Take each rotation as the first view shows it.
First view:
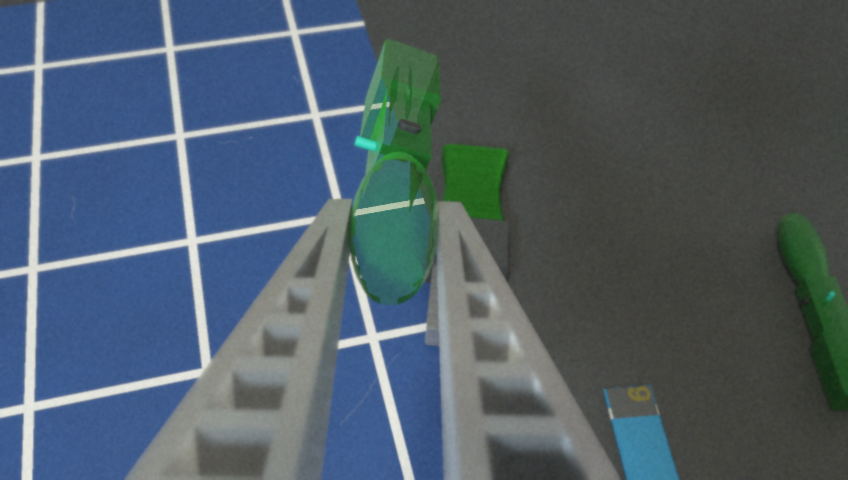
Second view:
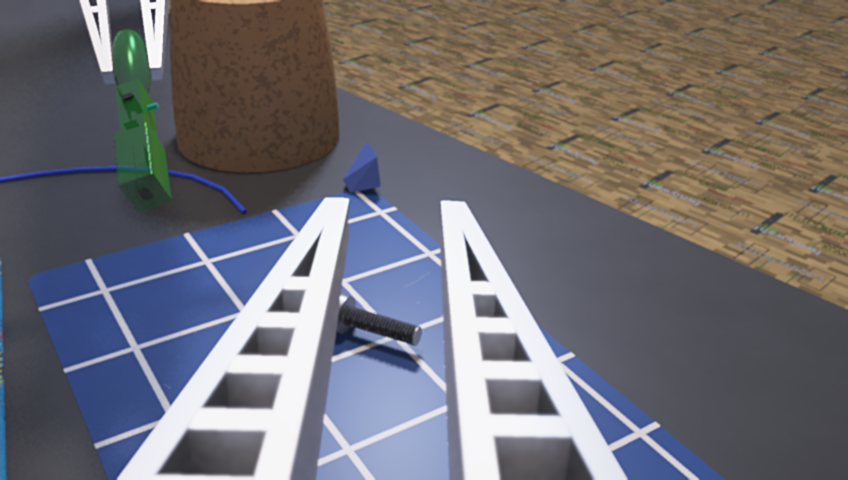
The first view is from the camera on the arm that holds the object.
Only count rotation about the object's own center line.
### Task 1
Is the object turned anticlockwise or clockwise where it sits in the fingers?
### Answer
clockwise
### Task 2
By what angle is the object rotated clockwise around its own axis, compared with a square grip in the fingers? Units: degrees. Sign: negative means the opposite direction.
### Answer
+18
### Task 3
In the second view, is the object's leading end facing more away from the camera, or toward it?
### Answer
toward
